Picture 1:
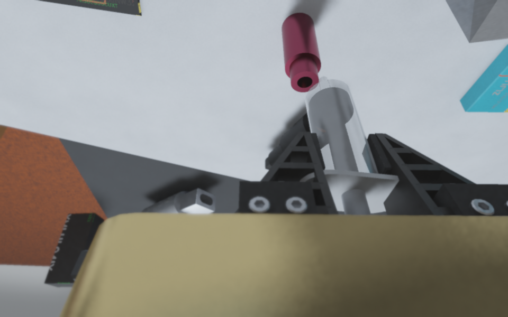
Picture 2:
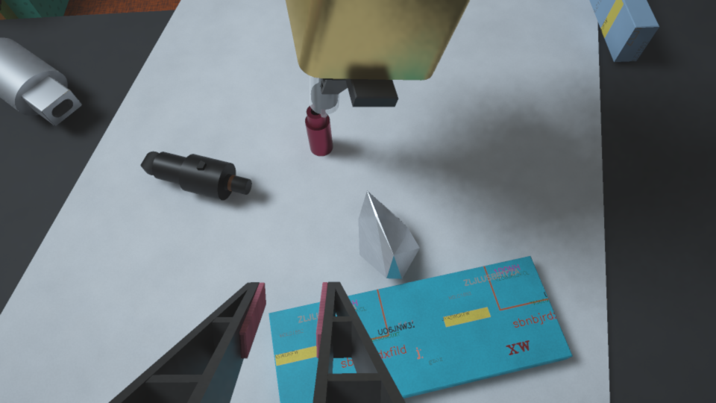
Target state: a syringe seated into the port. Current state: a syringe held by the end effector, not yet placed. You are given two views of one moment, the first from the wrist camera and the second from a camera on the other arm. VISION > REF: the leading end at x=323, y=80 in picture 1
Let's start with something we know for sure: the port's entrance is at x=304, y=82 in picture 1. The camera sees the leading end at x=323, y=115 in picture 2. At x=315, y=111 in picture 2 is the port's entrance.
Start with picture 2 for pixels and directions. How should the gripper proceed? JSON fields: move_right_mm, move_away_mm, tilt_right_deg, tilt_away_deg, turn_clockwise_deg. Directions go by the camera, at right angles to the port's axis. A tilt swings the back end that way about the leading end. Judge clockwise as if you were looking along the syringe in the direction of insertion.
{"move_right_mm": -4.5, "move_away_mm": 6.3, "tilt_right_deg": -6, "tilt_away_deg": 0, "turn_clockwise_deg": 0}
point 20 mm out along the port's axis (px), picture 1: x=309, y=118
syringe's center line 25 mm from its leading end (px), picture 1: x=334, y=123
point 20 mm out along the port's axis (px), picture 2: x=312, y=89
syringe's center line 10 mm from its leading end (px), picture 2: x=324, y=104
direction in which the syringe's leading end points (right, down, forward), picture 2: [-0.09, 0.48, 0.87]
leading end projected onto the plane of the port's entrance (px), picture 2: x=324, y=118
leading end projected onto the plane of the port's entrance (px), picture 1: x=322, y=75
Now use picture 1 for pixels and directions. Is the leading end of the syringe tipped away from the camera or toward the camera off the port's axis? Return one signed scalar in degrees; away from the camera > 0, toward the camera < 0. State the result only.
6
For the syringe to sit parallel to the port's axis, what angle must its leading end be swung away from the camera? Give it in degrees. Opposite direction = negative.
-6
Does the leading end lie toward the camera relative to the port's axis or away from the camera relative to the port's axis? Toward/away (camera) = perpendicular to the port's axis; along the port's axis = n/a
toward
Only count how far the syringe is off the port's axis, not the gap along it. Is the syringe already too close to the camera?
Yes
